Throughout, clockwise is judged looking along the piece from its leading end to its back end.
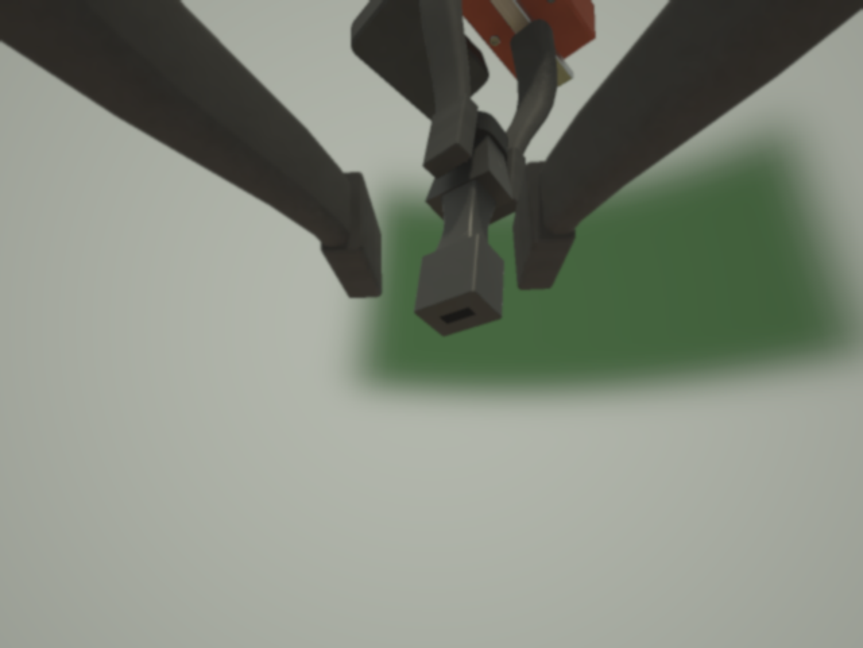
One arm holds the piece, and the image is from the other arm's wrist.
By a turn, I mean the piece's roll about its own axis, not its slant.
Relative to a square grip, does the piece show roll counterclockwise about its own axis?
no
